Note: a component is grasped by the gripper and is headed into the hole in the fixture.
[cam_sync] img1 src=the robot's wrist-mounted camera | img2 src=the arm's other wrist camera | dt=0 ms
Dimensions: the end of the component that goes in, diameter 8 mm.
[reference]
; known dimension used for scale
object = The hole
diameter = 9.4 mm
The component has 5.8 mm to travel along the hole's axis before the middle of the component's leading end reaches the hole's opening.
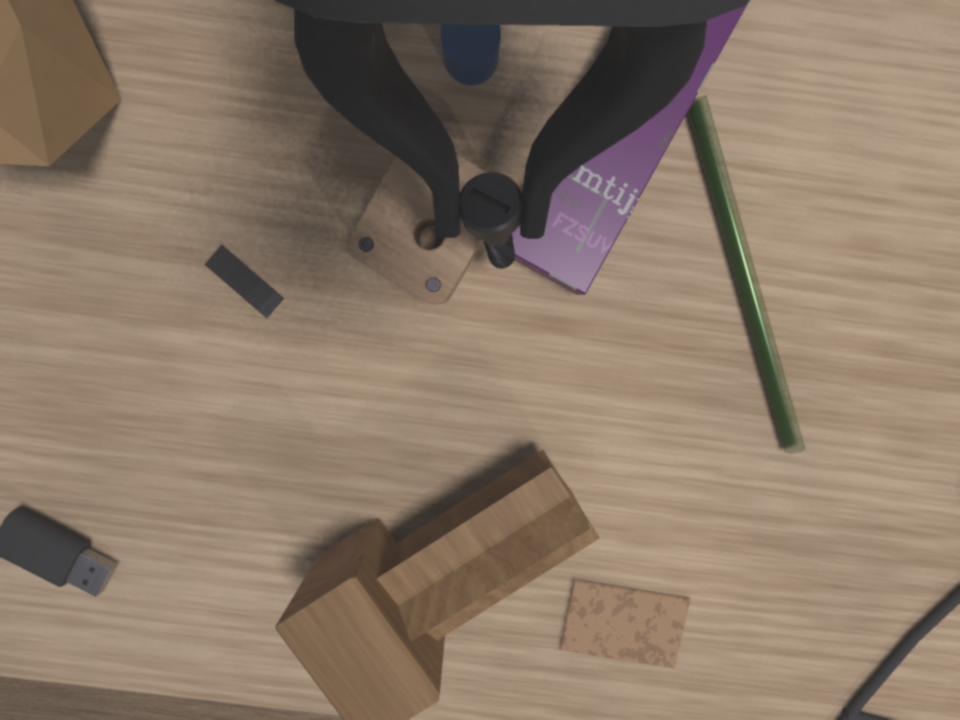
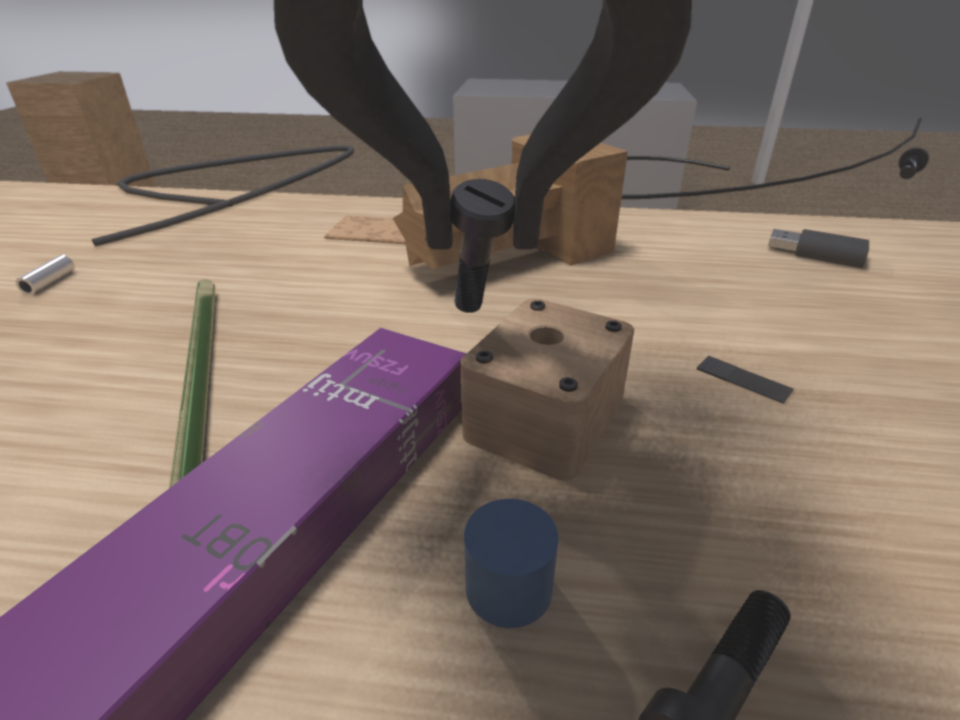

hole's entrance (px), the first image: (429, 233)
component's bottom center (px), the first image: (501, 256)
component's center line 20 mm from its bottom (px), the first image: (495, 228)
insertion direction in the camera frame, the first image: [-0.01, -0.11, 0.99]
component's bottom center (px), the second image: (468, 303)
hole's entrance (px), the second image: (547, 334)
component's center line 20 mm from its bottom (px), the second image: (476, 248)
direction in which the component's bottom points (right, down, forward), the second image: [-0.13, 0.62, 0.78]
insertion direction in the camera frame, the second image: [0.00, 0.83, 0.56]
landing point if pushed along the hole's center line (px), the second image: (468, 321)
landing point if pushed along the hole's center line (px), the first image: (501, 257)
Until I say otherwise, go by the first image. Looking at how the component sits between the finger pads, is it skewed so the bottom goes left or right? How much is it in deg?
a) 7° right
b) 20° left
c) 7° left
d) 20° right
a
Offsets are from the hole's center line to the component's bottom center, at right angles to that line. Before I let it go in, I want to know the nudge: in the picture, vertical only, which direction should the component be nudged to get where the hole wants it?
Up
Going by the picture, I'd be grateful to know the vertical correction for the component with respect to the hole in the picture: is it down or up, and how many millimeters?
Up, 7.0 mm
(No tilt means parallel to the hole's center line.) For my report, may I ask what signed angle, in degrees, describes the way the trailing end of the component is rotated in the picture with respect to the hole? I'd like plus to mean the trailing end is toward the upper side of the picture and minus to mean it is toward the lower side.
+17°
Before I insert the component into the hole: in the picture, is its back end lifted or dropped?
Lifted
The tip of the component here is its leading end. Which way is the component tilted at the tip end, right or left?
Right
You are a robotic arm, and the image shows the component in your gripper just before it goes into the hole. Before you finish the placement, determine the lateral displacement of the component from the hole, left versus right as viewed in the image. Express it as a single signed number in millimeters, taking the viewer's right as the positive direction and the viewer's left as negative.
+21.5 mm
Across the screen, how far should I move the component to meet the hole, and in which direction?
21.5 mm to the left
